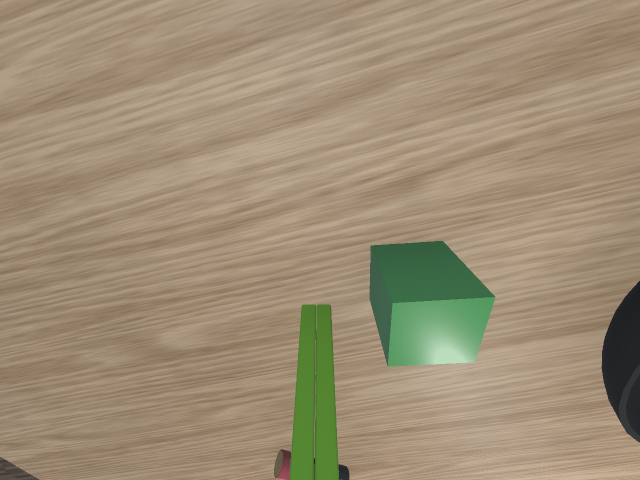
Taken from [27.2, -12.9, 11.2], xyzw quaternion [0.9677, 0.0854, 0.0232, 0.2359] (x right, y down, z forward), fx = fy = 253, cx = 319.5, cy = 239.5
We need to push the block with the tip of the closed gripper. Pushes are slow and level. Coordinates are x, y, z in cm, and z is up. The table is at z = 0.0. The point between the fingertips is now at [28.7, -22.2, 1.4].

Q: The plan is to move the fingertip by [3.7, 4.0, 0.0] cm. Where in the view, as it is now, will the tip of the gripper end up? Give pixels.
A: [410, 260]

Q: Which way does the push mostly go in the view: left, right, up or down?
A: right

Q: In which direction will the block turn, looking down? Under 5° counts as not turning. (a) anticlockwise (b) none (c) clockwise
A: c
